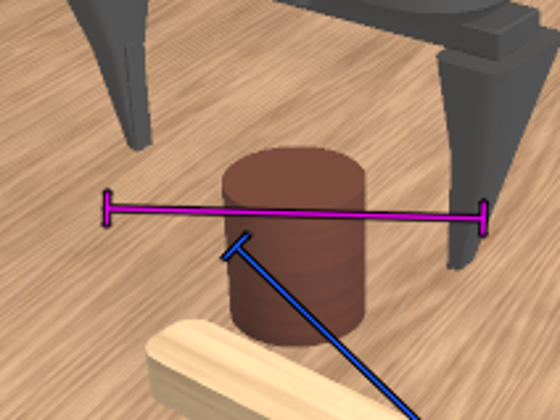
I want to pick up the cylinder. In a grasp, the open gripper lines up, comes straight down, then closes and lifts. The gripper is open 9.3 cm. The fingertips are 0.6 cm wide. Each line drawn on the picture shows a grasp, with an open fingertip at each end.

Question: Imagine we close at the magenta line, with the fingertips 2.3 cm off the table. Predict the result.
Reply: It's held firmly, and lifts cleanly.
